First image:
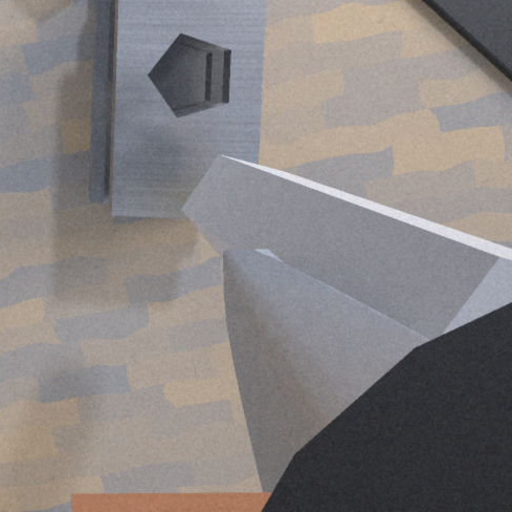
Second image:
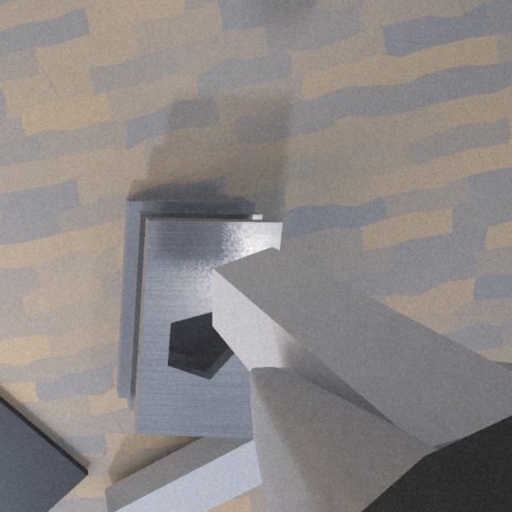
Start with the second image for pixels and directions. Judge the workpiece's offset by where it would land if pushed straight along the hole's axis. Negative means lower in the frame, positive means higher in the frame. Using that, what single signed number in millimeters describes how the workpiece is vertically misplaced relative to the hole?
+32.0 mm

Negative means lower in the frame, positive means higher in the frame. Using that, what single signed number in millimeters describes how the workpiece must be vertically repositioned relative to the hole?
-32.0 mm

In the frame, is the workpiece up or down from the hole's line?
It's up from the line in the frame.

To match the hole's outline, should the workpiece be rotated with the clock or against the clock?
with

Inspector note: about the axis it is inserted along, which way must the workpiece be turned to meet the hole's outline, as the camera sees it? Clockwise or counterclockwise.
clockwise

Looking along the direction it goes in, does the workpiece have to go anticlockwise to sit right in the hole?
No
